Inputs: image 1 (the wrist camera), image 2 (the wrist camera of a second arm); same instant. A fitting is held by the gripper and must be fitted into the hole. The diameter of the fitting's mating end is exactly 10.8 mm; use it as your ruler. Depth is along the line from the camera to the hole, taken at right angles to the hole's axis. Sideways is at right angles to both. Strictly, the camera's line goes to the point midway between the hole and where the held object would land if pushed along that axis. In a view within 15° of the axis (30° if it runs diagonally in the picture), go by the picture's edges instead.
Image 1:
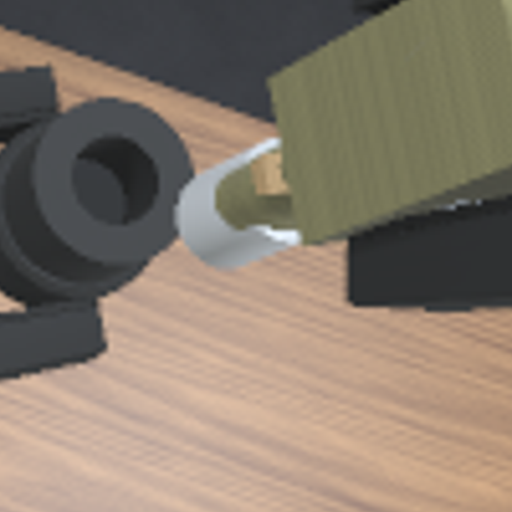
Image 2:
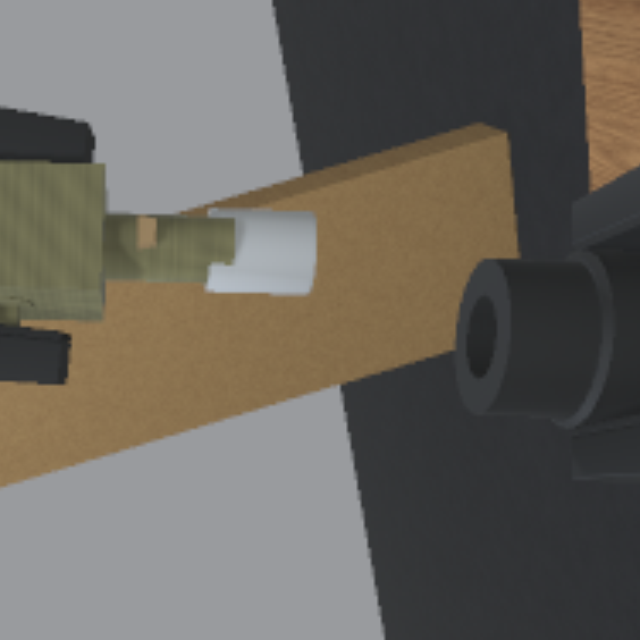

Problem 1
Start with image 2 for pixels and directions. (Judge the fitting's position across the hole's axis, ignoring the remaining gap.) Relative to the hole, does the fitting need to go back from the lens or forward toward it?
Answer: Forward toward the lens, 3.2 mm.

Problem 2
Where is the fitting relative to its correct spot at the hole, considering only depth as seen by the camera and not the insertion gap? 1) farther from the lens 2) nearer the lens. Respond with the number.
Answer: 1

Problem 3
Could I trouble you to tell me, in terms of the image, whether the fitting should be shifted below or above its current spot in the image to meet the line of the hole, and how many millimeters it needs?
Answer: Below, 10.2 mm

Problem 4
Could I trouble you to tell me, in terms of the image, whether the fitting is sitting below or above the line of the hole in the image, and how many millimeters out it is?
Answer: Above, 10.2 mm

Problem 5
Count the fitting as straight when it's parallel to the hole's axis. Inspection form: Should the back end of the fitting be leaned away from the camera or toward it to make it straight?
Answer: The back end should be leaned 4° toward the camera.

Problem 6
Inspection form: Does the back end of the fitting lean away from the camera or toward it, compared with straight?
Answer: The back end leans 4° away from the camera.

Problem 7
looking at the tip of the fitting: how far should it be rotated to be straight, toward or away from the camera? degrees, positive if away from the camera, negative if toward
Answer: +4°
